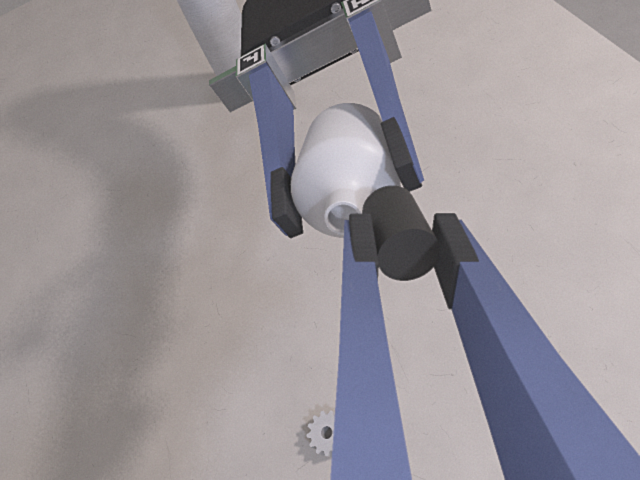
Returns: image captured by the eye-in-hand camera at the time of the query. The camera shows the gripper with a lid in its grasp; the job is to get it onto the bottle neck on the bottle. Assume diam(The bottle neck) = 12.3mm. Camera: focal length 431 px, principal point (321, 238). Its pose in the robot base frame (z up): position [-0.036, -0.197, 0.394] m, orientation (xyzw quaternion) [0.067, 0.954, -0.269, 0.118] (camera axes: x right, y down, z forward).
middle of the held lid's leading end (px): (388, 209)
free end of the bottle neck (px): (343, 218)
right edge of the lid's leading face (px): (415, 206)
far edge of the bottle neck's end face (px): (344, 235)
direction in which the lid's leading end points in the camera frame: [-0.08, -0.54, 0.84]
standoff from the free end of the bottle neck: 1.4 mm
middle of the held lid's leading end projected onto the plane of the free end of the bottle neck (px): (388, 207)
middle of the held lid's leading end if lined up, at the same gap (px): (343, 220)
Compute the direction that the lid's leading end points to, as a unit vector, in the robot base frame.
[0.13, -0.91, -0.40]
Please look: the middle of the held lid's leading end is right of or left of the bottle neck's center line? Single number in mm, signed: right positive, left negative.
14.2
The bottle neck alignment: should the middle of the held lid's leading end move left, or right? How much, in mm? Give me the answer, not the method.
left, 14.2 mm
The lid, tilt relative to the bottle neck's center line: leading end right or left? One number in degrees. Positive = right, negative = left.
-9
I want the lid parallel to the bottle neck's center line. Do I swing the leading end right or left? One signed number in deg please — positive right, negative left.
9
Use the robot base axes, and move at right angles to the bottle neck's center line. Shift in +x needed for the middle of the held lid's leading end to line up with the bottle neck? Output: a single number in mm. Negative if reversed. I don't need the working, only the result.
14.6
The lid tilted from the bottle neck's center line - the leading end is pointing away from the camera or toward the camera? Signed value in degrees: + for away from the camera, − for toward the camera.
-4
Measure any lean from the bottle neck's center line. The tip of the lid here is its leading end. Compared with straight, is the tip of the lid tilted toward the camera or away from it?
The tip is tilted 4° toward the camera.
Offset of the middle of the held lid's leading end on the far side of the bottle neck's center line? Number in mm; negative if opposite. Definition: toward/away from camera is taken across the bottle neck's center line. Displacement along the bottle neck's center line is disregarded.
-3.5
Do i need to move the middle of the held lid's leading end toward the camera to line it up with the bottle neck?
no
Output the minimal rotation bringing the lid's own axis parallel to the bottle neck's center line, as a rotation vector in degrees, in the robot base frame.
[6, 4, -7]
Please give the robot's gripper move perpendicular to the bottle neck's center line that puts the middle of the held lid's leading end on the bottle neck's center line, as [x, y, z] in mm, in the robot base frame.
[14.6, 0.4, -0.7]
